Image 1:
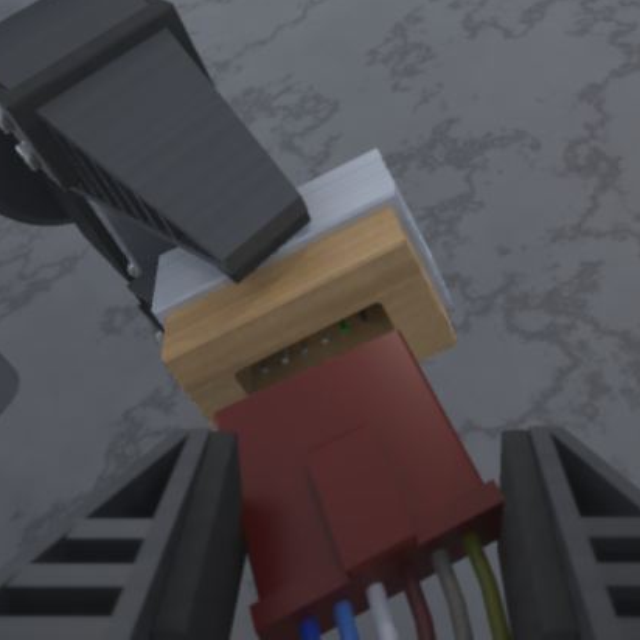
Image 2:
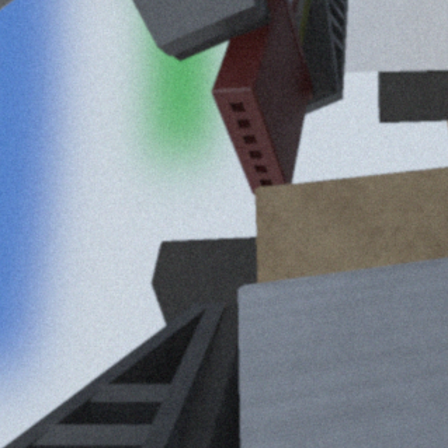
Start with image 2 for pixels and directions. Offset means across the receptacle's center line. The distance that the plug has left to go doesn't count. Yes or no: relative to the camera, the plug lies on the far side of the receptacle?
Yes

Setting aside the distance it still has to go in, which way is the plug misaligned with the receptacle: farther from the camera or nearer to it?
Farther

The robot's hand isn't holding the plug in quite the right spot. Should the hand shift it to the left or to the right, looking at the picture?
It should shift it to the right.

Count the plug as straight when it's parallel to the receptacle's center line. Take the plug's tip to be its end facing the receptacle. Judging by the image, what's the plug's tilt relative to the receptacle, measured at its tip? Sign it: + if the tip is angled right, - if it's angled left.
-13°

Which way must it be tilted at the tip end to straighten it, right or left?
right

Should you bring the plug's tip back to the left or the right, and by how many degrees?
The right, 13°

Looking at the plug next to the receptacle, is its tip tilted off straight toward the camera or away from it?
Its tip is tilted off toward the camera.
